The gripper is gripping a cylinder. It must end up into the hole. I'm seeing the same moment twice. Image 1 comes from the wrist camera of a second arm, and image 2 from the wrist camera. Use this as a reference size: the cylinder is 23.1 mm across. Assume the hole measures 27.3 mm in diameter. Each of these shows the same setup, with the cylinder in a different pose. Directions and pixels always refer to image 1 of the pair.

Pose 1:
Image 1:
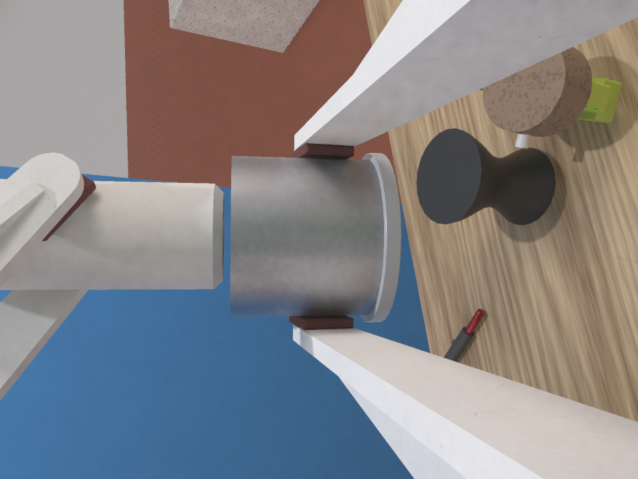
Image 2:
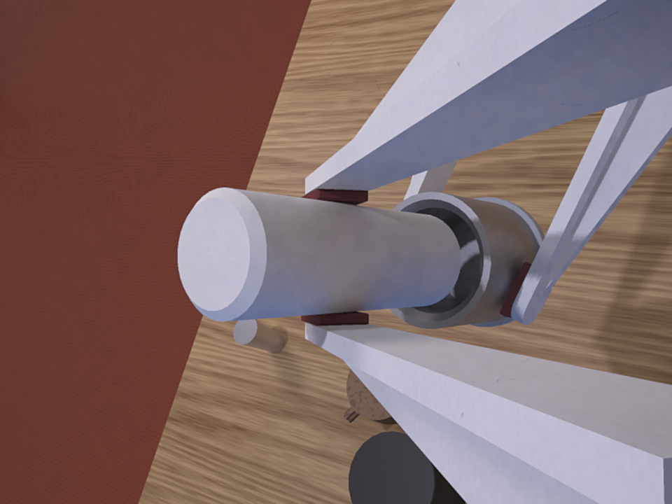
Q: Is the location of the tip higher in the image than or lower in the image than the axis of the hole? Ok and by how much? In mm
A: 0 mm
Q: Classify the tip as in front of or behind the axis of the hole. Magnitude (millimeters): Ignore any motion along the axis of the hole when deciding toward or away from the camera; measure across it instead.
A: 0 mm

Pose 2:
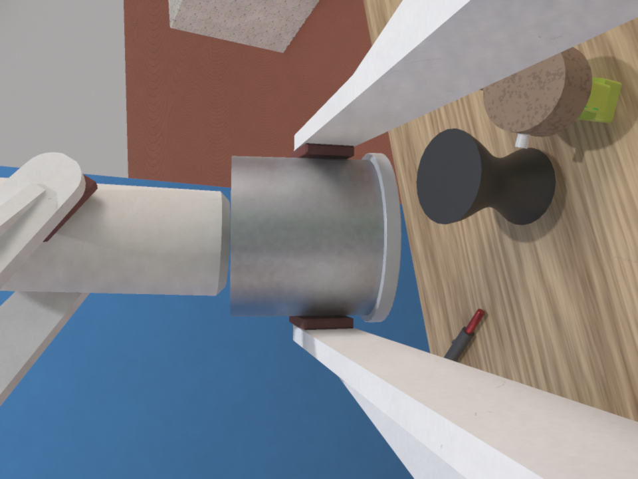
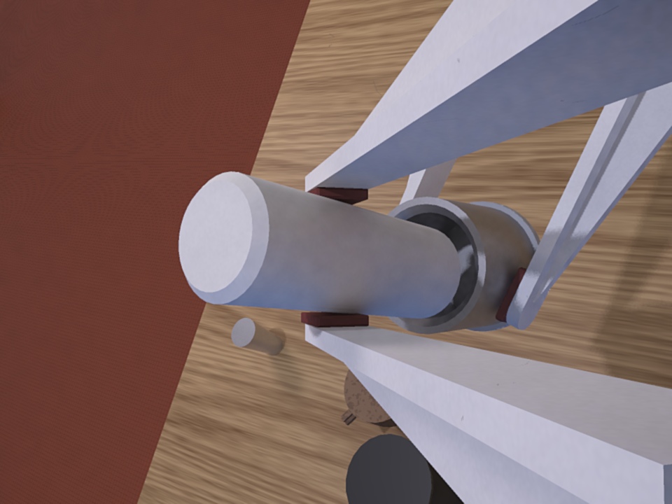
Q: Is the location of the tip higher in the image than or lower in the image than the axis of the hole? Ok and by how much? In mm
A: Lower, 2 mm
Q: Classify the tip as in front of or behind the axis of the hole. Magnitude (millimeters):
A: Behind, 1 mm
